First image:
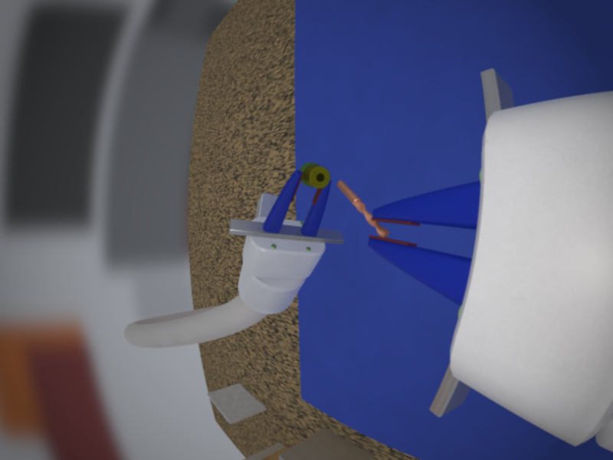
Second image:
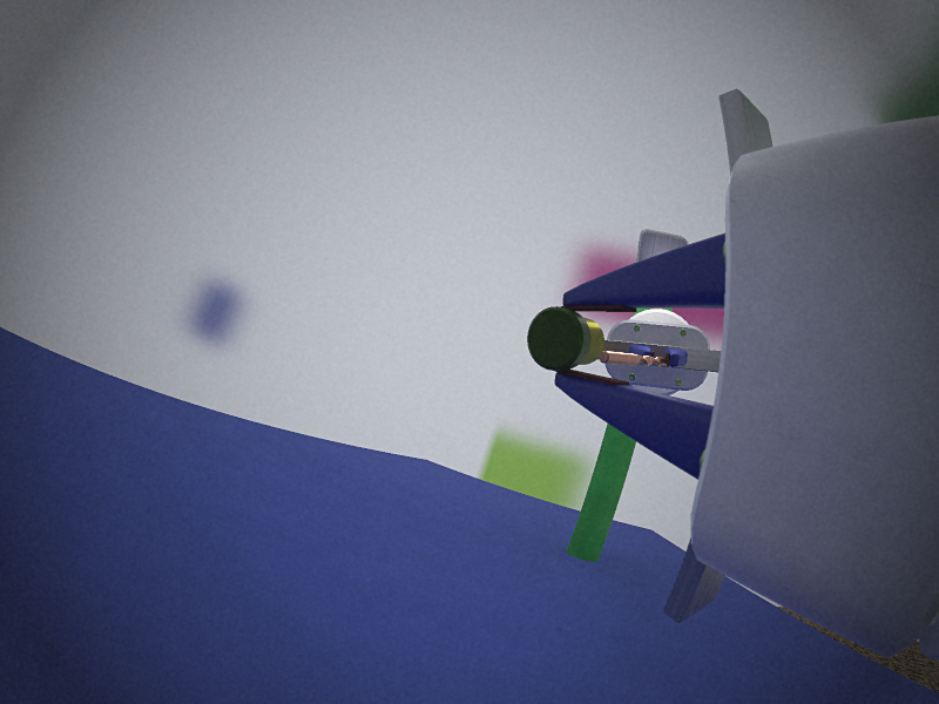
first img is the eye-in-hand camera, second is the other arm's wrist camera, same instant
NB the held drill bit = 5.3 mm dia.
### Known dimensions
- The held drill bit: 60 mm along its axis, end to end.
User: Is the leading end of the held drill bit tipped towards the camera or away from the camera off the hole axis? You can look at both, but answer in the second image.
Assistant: Away

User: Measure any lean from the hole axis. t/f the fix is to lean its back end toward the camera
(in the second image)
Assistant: false

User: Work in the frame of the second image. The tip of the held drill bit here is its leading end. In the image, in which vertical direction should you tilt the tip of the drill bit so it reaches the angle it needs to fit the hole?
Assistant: Down

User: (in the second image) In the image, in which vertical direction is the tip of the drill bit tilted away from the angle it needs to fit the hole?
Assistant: Up

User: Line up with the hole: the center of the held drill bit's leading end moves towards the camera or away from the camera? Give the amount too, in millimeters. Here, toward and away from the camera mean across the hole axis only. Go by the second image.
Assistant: Towards, 0.3 mm

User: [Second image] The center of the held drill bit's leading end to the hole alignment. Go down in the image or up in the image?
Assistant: Up

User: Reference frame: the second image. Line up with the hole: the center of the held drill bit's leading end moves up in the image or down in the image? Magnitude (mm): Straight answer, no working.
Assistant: Up, 5.5 mm

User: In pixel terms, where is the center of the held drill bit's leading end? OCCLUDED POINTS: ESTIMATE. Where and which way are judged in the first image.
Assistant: (340, 183)

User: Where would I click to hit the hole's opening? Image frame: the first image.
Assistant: (320, 177)

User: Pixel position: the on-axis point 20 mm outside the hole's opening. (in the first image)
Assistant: (331, 181)

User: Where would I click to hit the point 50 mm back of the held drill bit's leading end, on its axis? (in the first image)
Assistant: (376, 224)

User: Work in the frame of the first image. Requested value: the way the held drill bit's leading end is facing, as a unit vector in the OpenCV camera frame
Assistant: [-0.27, -0.56, 0.78]

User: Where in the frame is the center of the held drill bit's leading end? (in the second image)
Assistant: (603, 356)

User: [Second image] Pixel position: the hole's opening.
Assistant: (583, 341)

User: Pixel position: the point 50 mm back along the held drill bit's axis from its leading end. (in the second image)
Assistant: (657, 361)

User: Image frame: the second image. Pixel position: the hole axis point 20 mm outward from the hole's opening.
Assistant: (602, 343)

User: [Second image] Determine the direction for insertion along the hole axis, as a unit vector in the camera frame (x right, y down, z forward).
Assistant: [-0.65, -0.02, -0.76]

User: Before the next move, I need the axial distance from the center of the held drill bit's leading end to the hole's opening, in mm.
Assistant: 23.0 mm

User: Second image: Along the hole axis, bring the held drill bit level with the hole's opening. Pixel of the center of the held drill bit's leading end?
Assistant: (581, 356)

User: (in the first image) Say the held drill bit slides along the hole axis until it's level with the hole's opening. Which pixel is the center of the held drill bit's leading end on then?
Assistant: (326, 179)

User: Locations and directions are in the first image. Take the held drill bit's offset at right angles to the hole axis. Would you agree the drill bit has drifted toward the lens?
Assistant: No

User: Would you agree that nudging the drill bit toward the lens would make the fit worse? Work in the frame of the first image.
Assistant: No
